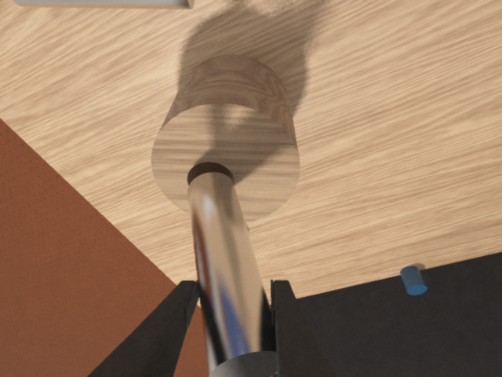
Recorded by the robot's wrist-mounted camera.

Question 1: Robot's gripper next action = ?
Swing the held object's back end 14° to the left and 3° away from the viewer, pivoting on its tip. Move the held object 1.3 mm to the left and 1.5 mm away from the viewer. Then slide it straight in.

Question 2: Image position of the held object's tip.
(211, 191)

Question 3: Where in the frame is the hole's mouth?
(210, 181)

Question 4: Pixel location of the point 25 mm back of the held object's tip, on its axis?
(217, 221)

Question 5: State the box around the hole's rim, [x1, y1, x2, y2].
[187, 162, 234, 199]

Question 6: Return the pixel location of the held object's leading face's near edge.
(214, 172)

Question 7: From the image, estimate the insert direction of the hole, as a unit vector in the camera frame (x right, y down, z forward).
[0.02, -0.64, 0.77]

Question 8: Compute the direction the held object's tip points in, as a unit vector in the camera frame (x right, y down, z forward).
[-0.22, -0.62, 0.75]

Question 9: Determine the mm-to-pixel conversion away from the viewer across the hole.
1.3

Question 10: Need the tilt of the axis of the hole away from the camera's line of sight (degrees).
39

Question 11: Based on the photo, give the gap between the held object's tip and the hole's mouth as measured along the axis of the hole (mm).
10.6

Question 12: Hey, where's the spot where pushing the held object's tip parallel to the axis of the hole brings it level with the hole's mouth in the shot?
(213, 179)

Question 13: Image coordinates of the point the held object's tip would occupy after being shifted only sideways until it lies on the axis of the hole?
(208, 192)

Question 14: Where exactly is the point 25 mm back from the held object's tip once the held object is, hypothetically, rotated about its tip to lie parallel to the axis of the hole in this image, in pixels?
(205, 222)
